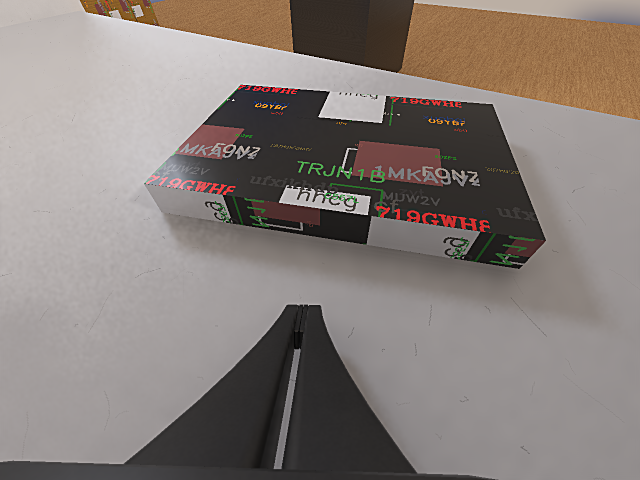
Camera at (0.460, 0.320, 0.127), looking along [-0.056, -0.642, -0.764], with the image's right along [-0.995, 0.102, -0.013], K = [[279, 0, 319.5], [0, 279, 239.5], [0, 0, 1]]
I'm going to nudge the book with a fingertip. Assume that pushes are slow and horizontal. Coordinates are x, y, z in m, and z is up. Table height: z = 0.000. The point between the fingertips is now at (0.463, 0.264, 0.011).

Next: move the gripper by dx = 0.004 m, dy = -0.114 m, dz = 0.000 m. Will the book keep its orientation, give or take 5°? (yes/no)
no
